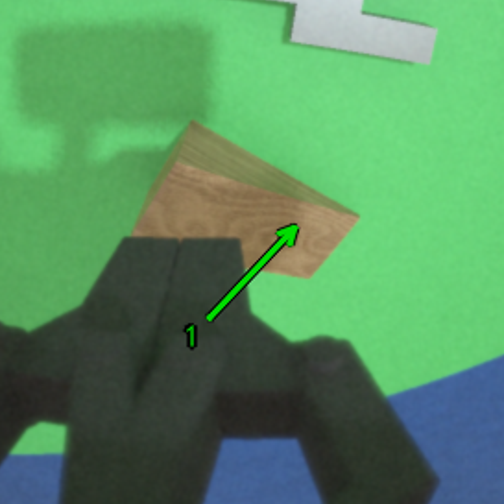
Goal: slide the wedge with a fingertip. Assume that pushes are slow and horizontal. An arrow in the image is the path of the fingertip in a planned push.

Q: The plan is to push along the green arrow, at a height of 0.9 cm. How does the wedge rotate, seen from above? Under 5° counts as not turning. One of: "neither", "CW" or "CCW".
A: CCW
